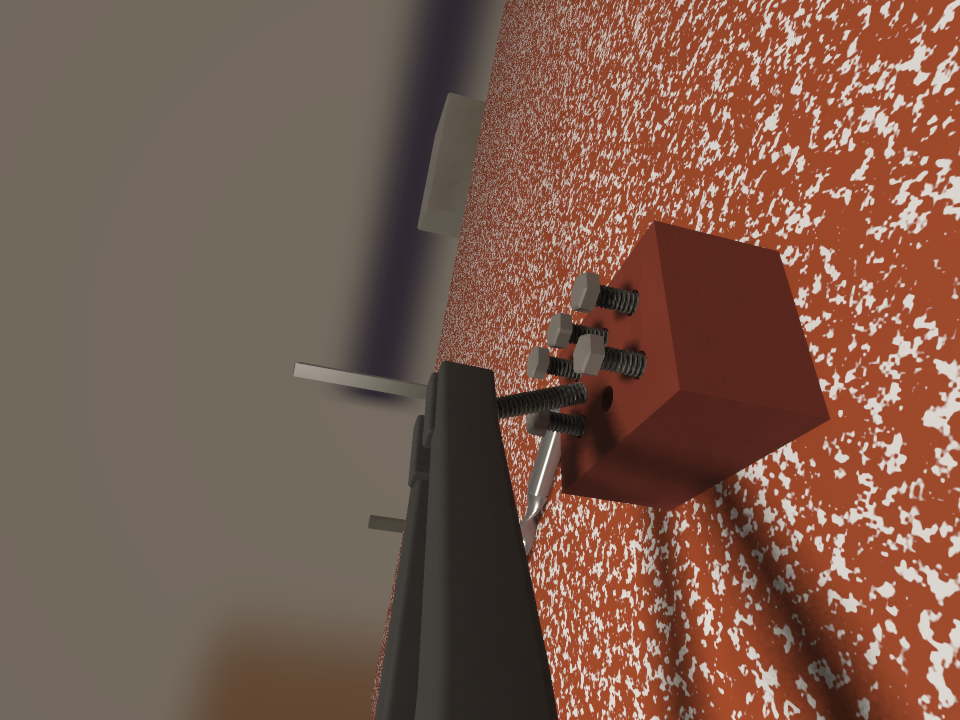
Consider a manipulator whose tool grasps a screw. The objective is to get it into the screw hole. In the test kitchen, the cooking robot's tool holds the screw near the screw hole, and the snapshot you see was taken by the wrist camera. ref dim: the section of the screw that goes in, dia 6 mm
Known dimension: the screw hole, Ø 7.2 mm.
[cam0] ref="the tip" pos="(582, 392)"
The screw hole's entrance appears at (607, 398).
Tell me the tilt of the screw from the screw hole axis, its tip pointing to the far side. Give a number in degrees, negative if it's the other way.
7

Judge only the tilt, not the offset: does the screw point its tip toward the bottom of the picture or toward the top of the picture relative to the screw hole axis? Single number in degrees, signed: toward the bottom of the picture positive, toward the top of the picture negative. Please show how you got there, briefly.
Tip at (582, 392)
20 mm back along its center line: (512, 405)
If it were straight, that would be at (510, 378)
The difference has a component of 25.9 px toward the bottom of the picture
At about 3.92 px/mm, that's 25.9 / 3.92 = 6.6 mm
Its rear end leans asin(6.6 / 20) = 19° that way, so its tip points toward the top of the picture
Answer: -19
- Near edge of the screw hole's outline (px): (612, 399)
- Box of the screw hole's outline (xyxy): [601, 385, 613, 411]
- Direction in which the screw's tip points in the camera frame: [0.95, -0.15, 0.28]
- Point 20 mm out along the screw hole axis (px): (536, 385)
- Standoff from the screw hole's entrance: 7.6 mm
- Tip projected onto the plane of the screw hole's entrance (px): (609, 397)
